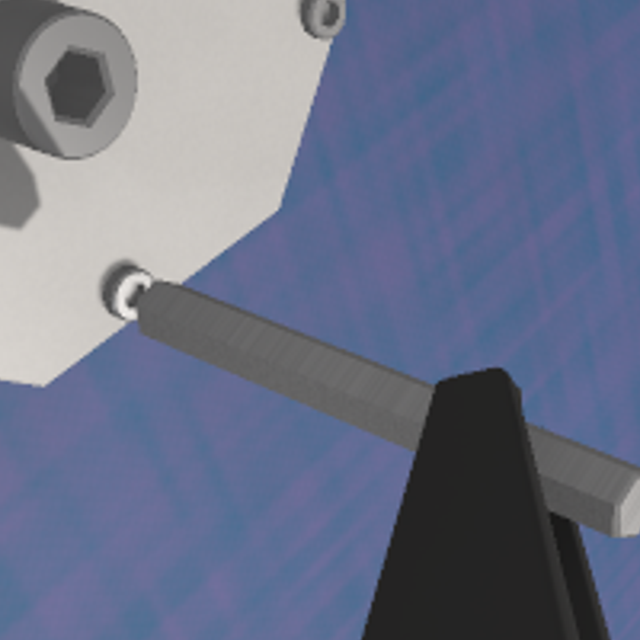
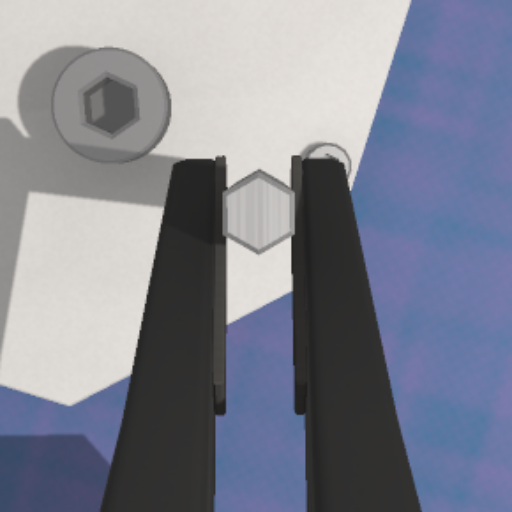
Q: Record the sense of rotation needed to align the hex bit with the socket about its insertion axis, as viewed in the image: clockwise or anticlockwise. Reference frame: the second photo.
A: anticlockwise

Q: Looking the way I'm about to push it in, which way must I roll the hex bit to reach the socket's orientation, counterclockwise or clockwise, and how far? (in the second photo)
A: Counterclockwise, 5°.

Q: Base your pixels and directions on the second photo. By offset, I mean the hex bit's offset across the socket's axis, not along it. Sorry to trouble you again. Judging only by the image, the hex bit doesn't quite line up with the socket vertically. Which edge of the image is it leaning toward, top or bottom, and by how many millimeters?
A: Bottom, 12 mm

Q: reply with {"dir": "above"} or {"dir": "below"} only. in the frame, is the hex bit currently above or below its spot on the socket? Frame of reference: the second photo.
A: {"dir": "below"}

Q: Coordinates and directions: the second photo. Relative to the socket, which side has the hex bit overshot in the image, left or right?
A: Right
